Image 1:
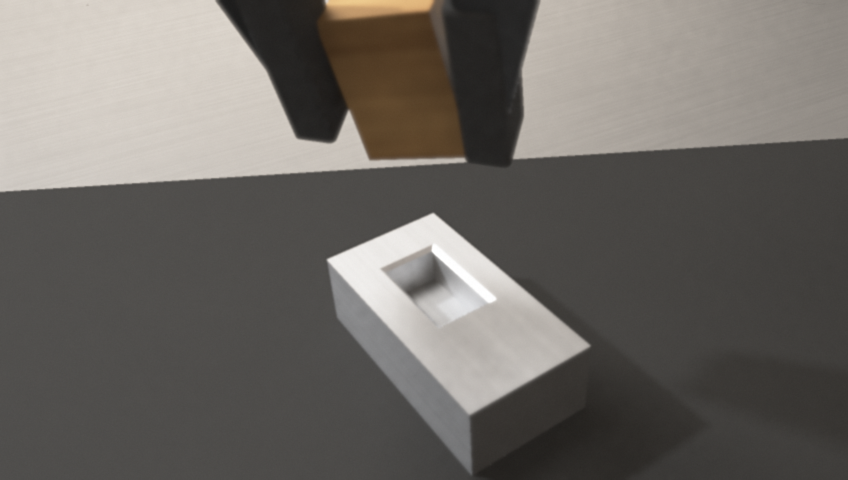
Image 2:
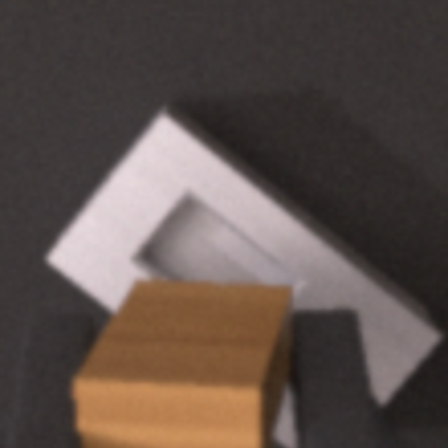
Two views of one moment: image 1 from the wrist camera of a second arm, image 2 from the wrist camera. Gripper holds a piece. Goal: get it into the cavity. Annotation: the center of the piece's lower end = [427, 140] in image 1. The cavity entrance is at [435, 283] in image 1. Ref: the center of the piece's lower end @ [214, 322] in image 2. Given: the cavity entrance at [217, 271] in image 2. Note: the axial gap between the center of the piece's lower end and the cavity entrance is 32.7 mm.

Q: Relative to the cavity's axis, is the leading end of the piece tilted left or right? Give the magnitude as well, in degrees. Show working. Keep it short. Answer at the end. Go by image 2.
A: Leading end at [214, 322]
20 mm back along its center line: [183, 396]
If it were straight, that would be at [213, 371]
The difference has a component of 30.2 px left
At about 9.3 px/mm, that's 30.2 / 9.3 = 3.2 mm
Its tail end leans asin(3.2 / 20) = 9° that way, so its leading end points right
Answer: Right, 9°
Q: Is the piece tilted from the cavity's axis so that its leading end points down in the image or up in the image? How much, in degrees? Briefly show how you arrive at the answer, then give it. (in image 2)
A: Leading end at [214, 322]
20 mm back along its center line: [183, 396]
If it were straight, that would be at [213, 371]
The difference has a component of 26.9 px down in the image
At about 8.97 px/mm, that's 26.9 / 8.97 = 3.0 mm
Its tail end leans asin(3.0 / 20) = 9° that way, so its leading end points up in the image
Answer: Up, 9°
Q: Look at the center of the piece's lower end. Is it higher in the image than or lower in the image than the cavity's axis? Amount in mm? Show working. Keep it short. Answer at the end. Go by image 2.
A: Leading end at [214, 322], cavity at [217, 271]
Gap along the axis ≈ 32.7 mm
Pushed straight in, it lands at [216, 263]
Its miss has a component of 7.9 px up in the image
Scale that way ≈ 6.77 px/mm
Offset = 7.9 / 6.77 = 1.2 mm
Answer: Higher, 1.2 mm
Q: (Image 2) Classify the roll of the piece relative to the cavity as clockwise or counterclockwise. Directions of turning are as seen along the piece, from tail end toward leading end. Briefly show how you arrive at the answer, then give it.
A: Across its leading end, its midline runs from [137, 319] to [292, 326]
Matched to the cavity, that would run from [153, 273] to [275, 371]
So it's rolled about 40° counterclockwise
Answer: Counterclockwise
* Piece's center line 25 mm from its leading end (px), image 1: [386, 15]
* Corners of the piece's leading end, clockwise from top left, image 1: [387, 123], [485, 119], [471, 158], [369, 160]
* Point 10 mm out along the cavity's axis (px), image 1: [433, 244]
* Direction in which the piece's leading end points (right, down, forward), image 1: [0.26, 0.70, 0.66]
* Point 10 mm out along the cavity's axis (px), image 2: [217, 287]
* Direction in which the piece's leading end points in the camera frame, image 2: [0.17, -0.30, 0.94]
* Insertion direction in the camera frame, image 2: [0.01, -0.16, 0.99]
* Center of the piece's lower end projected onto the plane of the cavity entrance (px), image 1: [436, 279]
